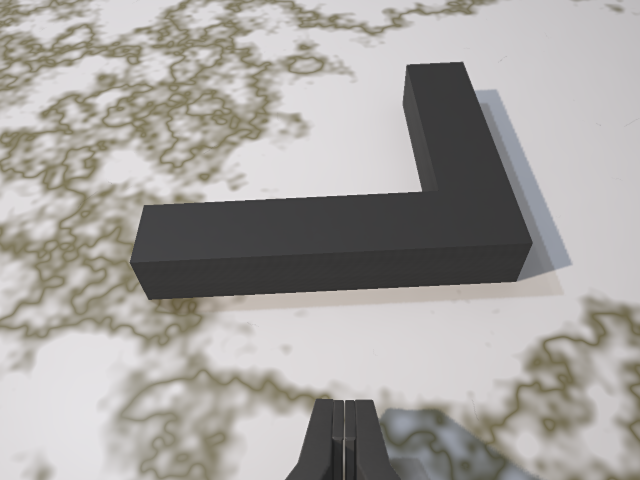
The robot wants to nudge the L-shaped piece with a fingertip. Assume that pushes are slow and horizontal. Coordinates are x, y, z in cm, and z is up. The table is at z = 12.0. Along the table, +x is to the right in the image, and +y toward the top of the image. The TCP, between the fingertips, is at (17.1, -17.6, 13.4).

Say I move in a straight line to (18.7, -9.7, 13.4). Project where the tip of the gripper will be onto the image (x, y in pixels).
(382, 201)

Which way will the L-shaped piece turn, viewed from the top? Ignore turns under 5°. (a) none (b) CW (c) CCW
a
